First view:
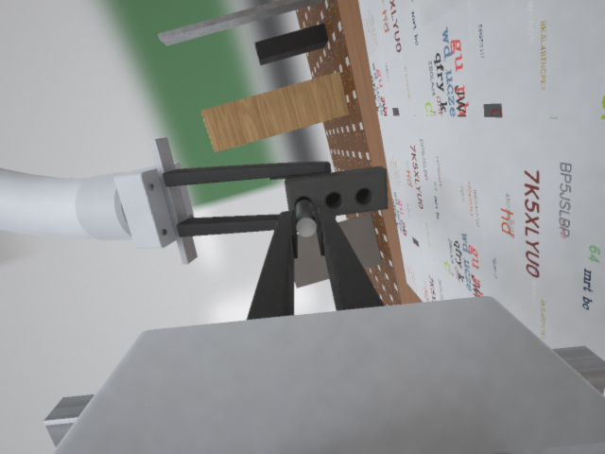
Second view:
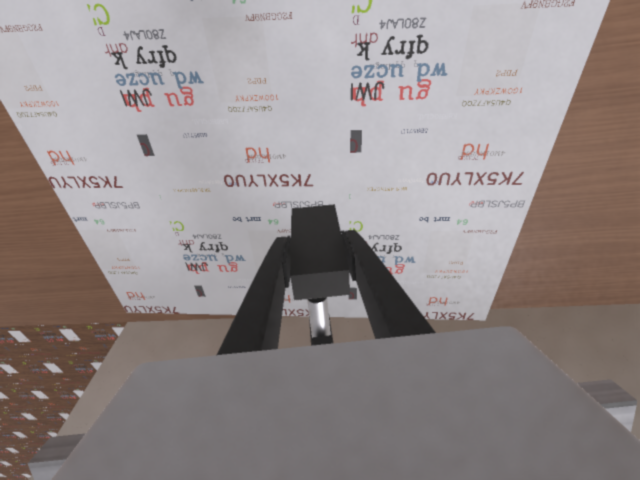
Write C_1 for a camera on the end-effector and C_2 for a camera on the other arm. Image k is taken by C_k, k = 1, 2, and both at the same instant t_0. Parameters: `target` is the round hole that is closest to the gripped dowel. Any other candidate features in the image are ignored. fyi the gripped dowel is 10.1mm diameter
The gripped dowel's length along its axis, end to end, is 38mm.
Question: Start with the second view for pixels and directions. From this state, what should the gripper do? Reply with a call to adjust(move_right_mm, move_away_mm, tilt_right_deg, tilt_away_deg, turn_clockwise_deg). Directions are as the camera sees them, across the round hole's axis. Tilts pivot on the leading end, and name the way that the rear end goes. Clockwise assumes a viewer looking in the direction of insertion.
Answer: adjust(0.1, 0.0, 0, 0, 0)
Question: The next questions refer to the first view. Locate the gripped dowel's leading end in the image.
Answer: x=304, y=207
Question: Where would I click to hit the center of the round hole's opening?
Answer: x=304, y=205
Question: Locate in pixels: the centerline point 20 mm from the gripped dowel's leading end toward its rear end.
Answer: x=305, y=217
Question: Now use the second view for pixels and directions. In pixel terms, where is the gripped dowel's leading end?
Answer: x=317, y=296
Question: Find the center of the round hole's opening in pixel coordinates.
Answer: x=316, y=287
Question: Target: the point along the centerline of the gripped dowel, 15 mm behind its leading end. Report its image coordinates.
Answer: x=319, y=317
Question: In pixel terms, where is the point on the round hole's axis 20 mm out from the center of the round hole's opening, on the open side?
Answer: x=319, y=316
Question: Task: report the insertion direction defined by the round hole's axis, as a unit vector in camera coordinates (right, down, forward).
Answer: [-0.08, -0.84, -0.54]
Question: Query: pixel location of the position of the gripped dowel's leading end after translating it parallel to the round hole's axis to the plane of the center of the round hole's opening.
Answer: x=316, y=287
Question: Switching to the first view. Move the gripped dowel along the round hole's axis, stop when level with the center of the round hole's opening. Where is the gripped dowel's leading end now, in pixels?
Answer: x=304, y=205
